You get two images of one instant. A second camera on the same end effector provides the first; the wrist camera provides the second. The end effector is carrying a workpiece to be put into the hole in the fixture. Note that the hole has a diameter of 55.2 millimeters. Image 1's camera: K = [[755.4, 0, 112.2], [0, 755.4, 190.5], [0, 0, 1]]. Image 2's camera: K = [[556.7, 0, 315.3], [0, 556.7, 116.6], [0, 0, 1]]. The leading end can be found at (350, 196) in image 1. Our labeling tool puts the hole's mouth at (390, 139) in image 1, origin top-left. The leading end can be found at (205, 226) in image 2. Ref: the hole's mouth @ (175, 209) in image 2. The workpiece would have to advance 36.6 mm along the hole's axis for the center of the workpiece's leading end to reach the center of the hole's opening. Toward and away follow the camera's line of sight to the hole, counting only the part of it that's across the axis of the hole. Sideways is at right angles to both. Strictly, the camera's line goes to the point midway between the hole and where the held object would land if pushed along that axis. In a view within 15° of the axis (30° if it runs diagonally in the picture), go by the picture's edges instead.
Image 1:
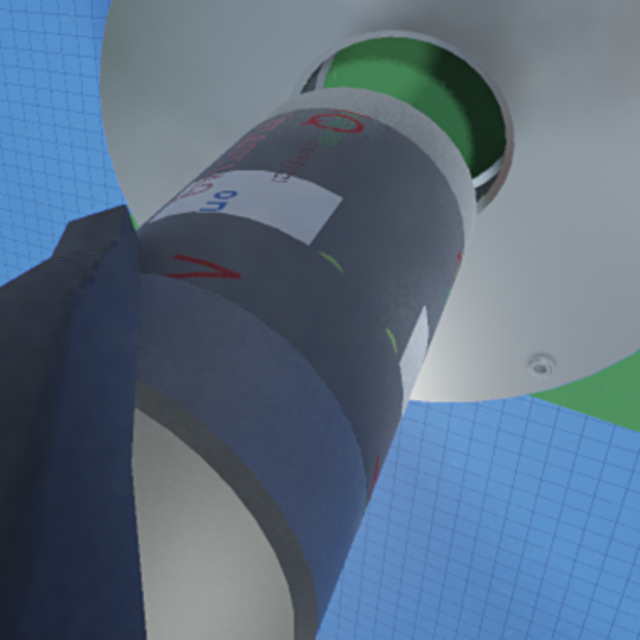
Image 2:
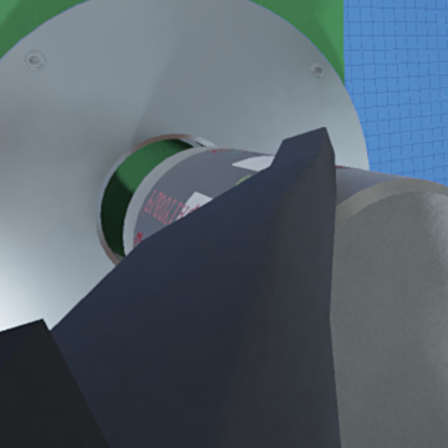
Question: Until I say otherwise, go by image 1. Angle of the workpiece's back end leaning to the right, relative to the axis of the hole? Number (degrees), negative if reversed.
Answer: 0.0

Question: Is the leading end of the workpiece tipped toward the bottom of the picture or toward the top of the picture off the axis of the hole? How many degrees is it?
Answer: 0.1 degrees up

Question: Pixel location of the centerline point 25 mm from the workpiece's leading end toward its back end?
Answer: (315, 245)

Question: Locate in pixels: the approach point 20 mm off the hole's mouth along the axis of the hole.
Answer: (369, 168)

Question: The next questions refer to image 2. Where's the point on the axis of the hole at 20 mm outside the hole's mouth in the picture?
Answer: (191, 217)

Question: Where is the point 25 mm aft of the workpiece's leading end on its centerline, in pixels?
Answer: (233, 241)

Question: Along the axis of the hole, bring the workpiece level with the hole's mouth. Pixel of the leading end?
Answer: (174, 209)

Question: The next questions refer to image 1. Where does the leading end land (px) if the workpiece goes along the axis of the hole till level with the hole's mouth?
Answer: (391, 139)
